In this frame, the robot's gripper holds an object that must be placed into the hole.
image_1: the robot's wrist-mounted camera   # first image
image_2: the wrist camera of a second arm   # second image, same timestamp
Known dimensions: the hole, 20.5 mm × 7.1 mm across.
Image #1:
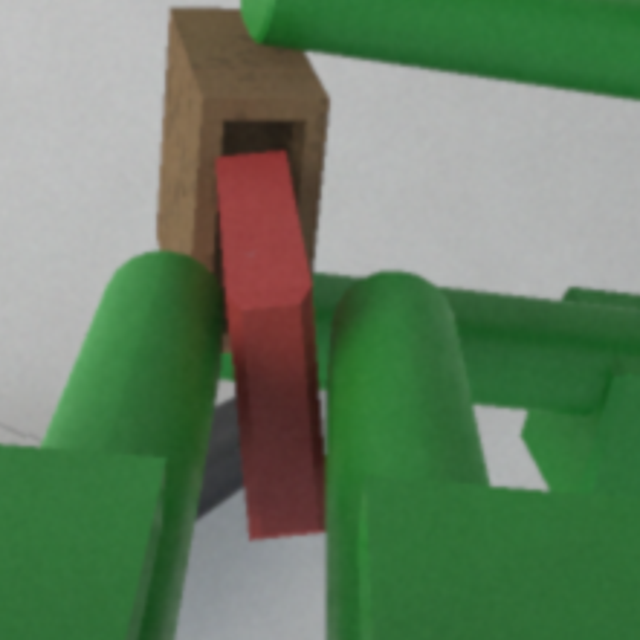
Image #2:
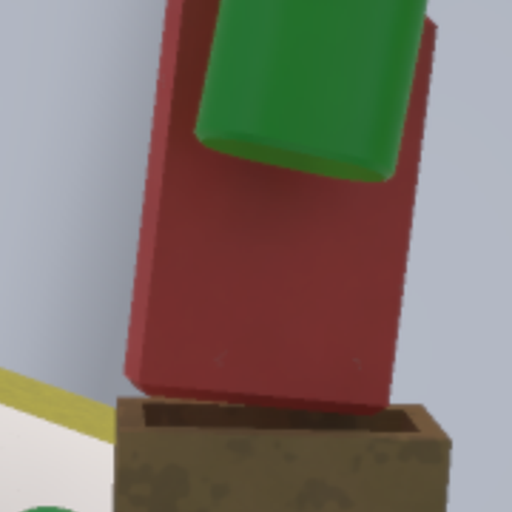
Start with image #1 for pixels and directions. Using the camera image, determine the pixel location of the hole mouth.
[256, 229]
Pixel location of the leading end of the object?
[258, 256]
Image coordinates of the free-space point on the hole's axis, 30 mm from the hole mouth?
[325, 417]
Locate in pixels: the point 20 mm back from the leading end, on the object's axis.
[272, 357]
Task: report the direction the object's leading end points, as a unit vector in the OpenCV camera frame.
[-0.08, -0.29, 0.95]
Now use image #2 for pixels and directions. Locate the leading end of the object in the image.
[254, 402]
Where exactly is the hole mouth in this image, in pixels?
[279, 417]
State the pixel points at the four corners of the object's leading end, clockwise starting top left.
[136, 388], [354, 408], [371, 416], [146, 395]
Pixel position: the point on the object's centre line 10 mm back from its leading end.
[270, 270]
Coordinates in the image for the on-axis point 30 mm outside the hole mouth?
[302, 13]
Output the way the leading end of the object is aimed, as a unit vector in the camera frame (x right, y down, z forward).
[-0.12, 0.99, 0.08]
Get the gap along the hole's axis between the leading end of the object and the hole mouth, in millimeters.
1.2
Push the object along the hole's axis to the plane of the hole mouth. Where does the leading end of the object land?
[253, 417]
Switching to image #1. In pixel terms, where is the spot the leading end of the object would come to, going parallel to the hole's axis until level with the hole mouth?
[256, 249]
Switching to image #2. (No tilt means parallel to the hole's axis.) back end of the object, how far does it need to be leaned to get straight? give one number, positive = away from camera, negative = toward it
-7°
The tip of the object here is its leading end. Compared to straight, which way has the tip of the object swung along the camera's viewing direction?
Toward the camera
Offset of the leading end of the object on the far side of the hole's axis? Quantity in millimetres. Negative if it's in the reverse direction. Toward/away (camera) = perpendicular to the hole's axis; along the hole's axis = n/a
-0.5
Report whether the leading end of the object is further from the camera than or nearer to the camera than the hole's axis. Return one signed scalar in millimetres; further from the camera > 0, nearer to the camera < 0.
-0.5
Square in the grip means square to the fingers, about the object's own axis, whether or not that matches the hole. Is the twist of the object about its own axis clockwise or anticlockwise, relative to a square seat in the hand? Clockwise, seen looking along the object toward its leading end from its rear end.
Anticlockwise
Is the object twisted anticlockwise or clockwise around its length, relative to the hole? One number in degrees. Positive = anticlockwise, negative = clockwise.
9
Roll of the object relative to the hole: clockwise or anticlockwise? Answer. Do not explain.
Anticlockwise
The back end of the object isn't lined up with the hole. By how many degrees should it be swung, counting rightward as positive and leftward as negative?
-4°
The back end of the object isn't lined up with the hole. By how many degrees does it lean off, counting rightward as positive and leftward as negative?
+4°
